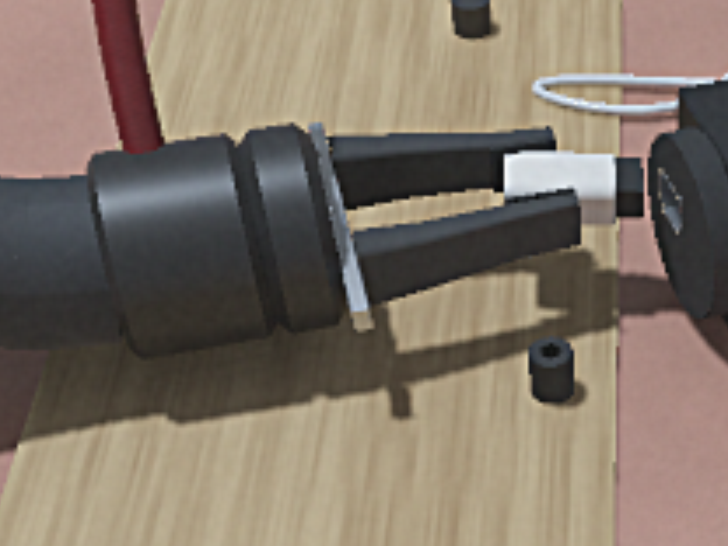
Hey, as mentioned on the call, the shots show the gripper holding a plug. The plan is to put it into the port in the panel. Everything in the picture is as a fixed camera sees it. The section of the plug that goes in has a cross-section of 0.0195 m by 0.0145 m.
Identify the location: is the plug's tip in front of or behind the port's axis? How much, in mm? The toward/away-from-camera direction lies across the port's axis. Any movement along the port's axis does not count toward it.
Can't tell exactly from this view: somewhere between 5.0 mm in front and 13.0 mm behind. I'd look again from closer, or from another side.

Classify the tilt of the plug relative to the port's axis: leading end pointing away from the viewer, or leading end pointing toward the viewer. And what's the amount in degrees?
toward, 13.5 degrees

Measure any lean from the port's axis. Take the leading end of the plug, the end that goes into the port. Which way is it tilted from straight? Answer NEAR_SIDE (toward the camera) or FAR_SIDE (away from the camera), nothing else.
NEAR_SIDE

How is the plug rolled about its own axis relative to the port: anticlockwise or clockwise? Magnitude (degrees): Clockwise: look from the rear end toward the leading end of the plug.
Unclear from this view: somewhere between 8.0 degrees clockwise and 22.0 degrees anticlockwise. I'd look again from closer, or from another side.
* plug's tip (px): (643, 190)
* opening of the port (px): (670, 203)
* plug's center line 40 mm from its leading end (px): (531, 189)
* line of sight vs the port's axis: 73.2 degrees
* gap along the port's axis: 8.1 mm
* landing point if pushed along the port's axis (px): (664, 185)
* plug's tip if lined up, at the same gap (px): (649, 207)
